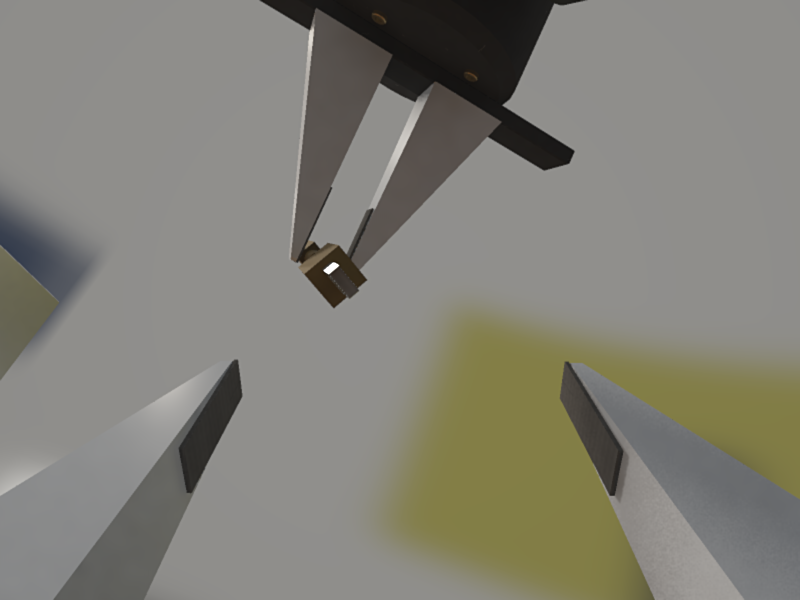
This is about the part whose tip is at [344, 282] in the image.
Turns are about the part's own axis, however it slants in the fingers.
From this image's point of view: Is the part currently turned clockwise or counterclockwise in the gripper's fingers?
clockwise
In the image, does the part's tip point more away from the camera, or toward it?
toward
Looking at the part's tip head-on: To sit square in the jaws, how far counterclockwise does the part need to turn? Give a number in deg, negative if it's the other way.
25.2
